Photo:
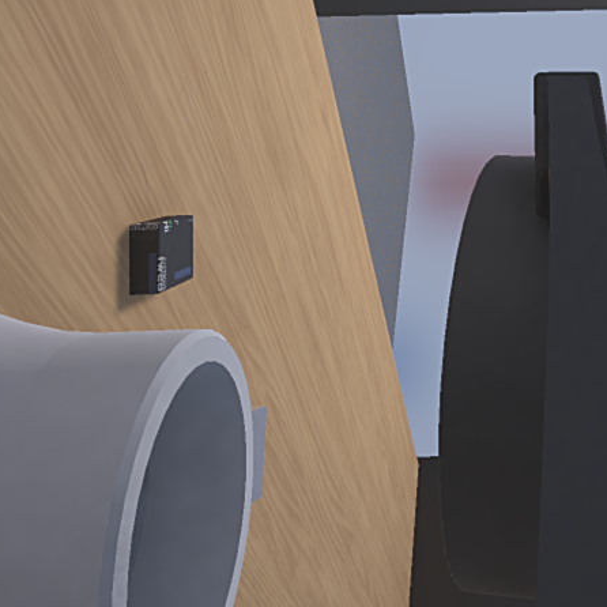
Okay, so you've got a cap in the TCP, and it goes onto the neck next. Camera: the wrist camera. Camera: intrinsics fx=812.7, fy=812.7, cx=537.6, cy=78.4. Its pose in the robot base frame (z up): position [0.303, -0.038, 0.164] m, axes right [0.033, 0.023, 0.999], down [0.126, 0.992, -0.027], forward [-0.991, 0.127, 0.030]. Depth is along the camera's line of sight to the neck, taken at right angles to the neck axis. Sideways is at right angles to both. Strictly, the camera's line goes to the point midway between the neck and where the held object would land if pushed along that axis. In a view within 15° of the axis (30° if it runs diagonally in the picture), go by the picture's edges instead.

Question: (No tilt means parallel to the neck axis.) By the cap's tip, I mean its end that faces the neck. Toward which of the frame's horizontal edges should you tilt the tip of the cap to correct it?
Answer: Toward the bottom edge

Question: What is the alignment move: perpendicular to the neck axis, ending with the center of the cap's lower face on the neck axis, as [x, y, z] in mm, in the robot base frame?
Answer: [3.4, 16.1, 0.0]

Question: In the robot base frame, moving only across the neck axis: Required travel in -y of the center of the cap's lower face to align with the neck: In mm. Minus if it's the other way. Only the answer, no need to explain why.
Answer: -16.1

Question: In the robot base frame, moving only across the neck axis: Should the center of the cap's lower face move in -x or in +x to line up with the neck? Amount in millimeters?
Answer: 3.4 mm +x

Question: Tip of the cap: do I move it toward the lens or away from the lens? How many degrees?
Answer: Toward the lens, 8°

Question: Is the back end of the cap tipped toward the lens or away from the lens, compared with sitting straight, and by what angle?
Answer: Toward the lens, 8°

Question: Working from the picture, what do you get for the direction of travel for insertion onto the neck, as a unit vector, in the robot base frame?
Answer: [0.00, 0.00, -1.00]
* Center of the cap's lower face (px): (488, 355)
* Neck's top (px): (197, 517)
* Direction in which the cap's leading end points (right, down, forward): [-0.99, -0.02, 0.14]
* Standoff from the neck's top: 32.7 mm
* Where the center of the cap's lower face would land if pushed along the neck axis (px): (198, 366)
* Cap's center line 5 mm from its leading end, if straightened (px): (532, 354)
